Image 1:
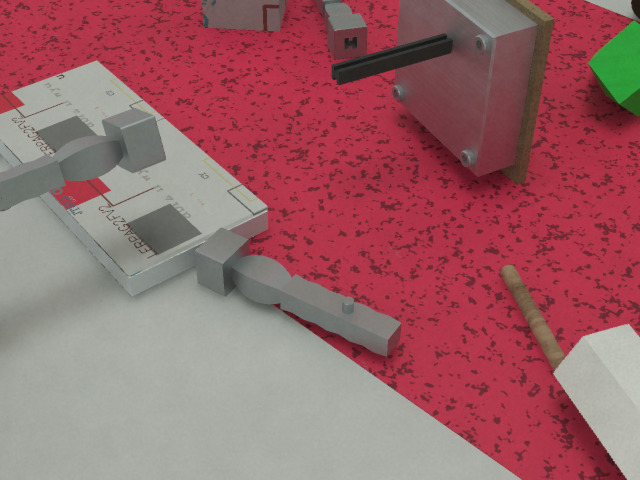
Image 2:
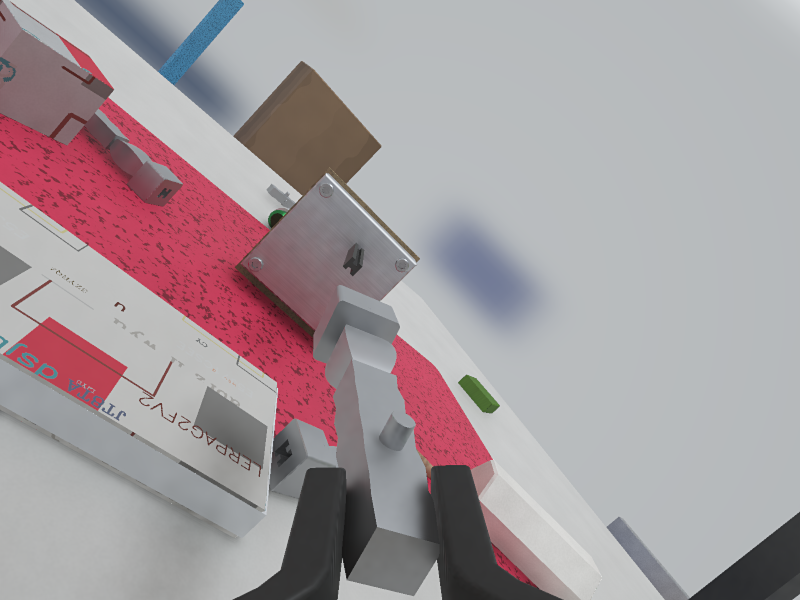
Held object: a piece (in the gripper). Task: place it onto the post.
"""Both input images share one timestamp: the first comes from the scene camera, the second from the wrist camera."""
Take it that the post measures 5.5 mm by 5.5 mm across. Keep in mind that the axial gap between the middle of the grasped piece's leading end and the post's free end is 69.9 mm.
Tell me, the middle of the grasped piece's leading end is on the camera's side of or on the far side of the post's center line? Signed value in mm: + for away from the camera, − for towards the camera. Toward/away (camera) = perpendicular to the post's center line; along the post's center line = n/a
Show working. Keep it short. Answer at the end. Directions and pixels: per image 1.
Leading end at (150, 133), post at (335, 75)
Gap along the axis ≈ 69.9 mm
Pushed straight on, it lands at (340, 79)
Its miss has a component of 3.7 px towards the camera
Scale that way ≈ 1.19 px/mm
Offset = 3.7 / 1.19 = 3.1 mm
Answer: -3.1
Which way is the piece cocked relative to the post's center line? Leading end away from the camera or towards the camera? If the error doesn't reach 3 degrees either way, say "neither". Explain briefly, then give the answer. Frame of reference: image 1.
Leading end at (150, 133)
30 mm back along its center line: (65, 166)
If it were straight, that would be at (60, 159)
The difference has a component of 1.7 px towards the camera
At about 0.49 px/mm, that's 1.7 / 0.49 = 3.5 mm
Its back end leans asin(3.5 / 30) = 7° that way, so its leading end points away from the camera
Answer: Away
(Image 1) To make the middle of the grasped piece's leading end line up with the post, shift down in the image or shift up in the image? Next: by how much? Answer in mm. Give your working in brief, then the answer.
Leading end at (150, 133), post at (335, 75)
Gap along the axis ≈ 69.9 mm
Pushed straight on, it lands at (340, 79)
Its miss has a component of 5.6 px down in the image
Scale that way ≈ 2.9 px/mm
Offset = 5.6 / 2.9 = 1.9 mm
Answer: Up, 1.9 mm
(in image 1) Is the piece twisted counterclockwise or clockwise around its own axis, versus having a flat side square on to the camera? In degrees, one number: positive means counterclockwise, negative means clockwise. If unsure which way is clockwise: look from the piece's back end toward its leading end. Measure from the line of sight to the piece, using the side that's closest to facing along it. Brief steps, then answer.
Across its leading end, its midline runs from (144, 110) to (156, 155)
Square to the camera, that would run from (141, 110) to (159, 156)
So it's rolled about 19° clockwise
Answer: -19
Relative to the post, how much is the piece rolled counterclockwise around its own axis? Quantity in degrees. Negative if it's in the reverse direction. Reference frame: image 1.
19
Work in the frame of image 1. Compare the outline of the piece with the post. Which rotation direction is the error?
Counterclockwise
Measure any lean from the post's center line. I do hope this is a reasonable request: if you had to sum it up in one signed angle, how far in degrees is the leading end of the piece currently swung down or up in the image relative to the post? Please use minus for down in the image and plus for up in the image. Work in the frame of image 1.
+5°
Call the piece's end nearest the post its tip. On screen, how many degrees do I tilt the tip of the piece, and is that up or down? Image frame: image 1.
5°, down
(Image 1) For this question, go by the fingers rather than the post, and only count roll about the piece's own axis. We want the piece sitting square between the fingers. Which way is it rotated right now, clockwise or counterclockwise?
Right now it's rotated clockwise, by 27°.
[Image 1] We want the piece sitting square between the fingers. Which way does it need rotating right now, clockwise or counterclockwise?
It needs rotating counterclockwise, by 27°.
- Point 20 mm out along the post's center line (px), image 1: (284, 89)
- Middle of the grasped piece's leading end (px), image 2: (353, 322)
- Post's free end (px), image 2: (352, 266)
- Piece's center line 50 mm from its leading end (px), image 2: (374, 439)
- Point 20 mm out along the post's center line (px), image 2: (350, 276)
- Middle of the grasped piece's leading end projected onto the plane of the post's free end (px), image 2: (359, 272)
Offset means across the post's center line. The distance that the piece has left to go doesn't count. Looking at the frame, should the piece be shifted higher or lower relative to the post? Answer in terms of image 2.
Higher
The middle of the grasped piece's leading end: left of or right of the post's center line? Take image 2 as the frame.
Right
